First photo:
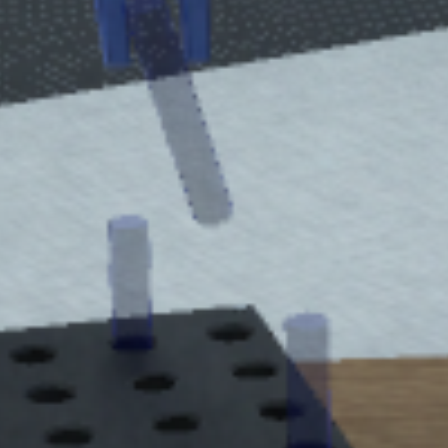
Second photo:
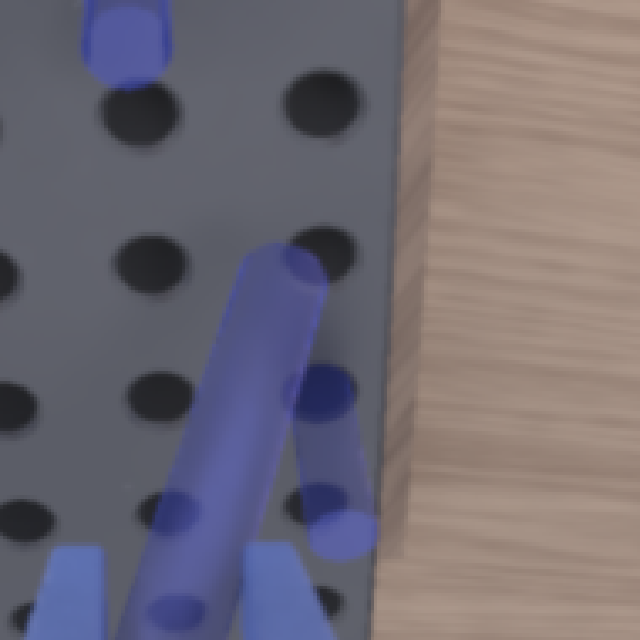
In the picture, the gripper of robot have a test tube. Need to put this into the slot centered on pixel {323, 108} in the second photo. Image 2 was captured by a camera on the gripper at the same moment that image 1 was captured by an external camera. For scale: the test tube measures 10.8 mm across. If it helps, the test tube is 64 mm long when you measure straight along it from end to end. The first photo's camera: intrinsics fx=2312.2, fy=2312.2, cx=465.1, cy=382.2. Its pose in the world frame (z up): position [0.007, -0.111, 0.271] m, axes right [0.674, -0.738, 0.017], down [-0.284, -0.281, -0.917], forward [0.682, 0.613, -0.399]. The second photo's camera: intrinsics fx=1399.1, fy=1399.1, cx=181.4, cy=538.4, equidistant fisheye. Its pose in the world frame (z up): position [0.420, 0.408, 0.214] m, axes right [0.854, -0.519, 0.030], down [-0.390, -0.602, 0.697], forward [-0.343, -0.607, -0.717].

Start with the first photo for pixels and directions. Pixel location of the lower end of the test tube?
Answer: (214,215)
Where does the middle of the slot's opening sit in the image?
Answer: (254,369)
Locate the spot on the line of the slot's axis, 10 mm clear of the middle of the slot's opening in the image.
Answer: (253,334)
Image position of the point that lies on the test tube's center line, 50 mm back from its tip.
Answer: (159,52)
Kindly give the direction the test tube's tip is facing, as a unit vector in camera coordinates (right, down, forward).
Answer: [0.20, 0.76, 0.62]
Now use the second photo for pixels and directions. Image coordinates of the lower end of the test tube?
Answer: (285,272)
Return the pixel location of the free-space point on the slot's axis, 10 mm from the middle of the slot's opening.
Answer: (331,139)
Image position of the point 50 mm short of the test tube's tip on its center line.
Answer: (180,609)
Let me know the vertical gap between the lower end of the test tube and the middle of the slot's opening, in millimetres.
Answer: 44.7 mm
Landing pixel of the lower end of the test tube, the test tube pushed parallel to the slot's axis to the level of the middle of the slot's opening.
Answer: (258,109)
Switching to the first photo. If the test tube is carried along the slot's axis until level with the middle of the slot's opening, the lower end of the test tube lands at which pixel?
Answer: (218,373)
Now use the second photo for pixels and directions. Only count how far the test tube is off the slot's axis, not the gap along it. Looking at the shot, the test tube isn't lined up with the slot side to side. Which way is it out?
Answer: Left
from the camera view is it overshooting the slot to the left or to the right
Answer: to the left
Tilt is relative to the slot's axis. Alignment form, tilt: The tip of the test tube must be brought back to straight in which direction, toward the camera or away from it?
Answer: The tip must be brought back 7° away from the camera.
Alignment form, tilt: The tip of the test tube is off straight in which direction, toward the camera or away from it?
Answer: The tip is off straight by 7° toward the camera.
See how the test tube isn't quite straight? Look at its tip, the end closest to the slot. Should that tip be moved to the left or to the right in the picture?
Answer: Left
